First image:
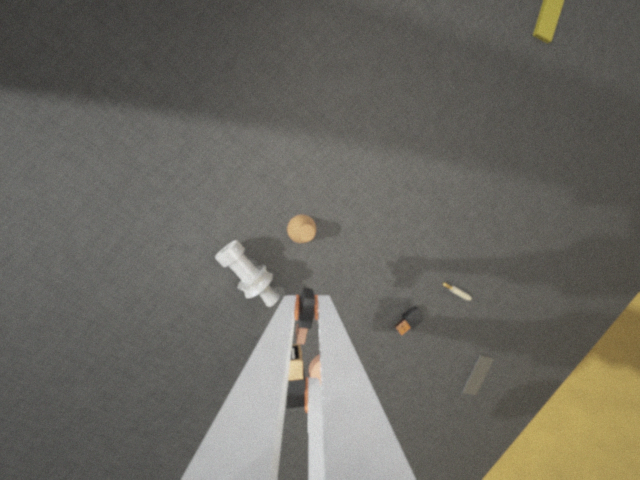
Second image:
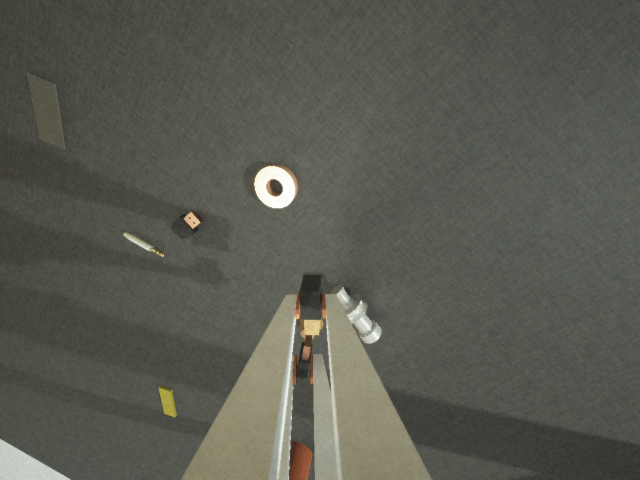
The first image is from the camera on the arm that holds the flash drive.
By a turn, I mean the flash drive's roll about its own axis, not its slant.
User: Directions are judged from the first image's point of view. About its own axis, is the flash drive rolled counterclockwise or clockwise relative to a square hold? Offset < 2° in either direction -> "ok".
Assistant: Counterclockwise

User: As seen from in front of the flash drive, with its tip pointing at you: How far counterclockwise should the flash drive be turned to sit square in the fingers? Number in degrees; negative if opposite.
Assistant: +6.9

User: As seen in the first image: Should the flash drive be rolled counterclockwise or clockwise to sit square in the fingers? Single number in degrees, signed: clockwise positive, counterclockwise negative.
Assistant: +6.9
